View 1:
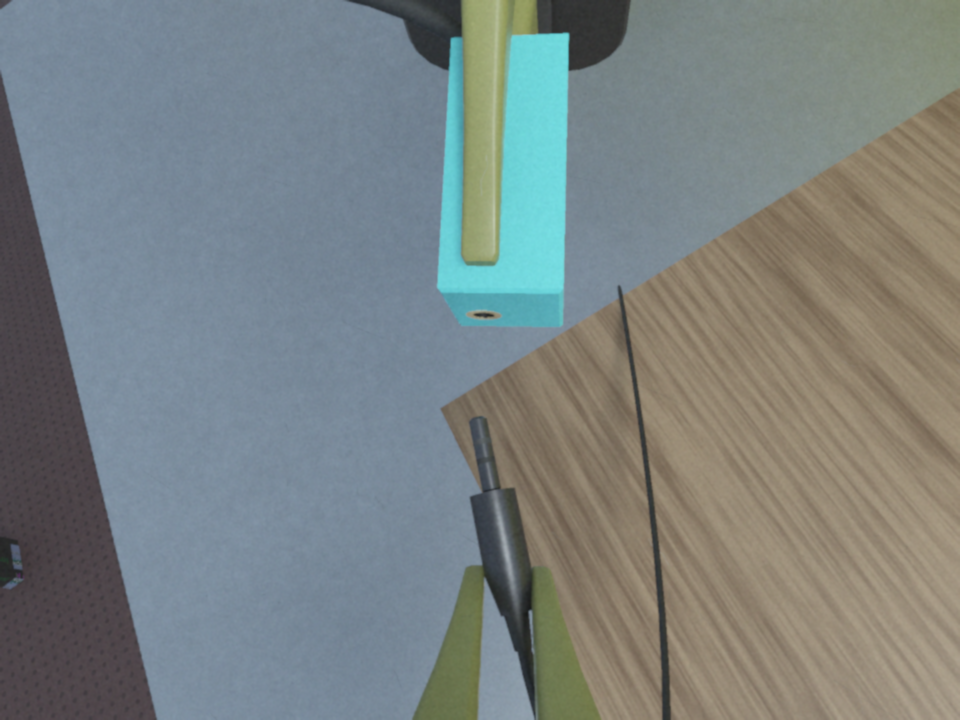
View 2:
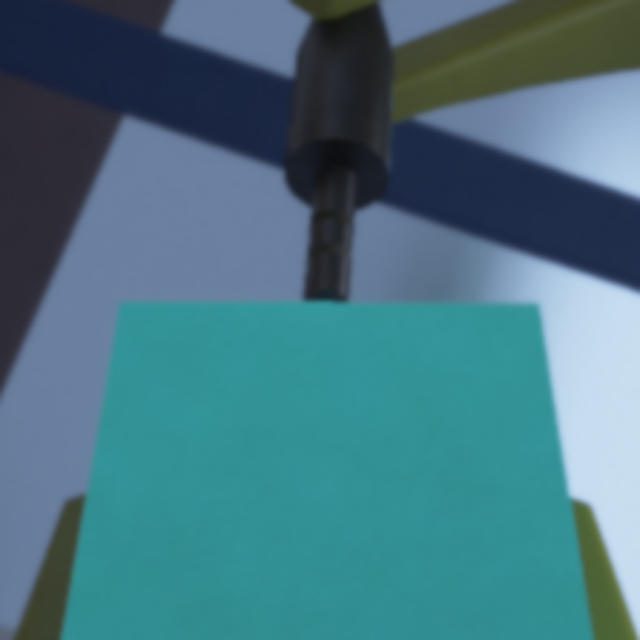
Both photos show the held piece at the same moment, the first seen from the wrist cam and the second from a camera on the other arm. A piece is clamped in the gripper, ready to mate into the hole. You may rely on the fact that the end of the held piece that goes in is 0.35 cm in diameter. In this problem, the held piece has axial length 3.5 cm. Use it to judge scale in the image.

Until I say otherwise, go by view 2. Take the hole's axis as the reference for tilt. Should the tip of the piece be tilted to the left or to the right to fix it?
The tip should be tilted to the right.
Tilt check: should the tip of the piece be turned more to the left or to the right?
right
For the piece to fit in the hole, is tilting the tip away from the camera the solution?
No
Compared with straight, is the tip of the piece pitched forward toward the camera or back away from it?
The tip is pitched back away from the camera.
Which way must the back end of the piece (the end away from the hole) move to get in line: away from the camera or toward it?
Away from the camera
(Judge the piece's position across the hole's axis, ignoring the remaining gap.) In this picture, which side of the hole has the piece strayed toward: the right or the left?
It has strayed toward the right.
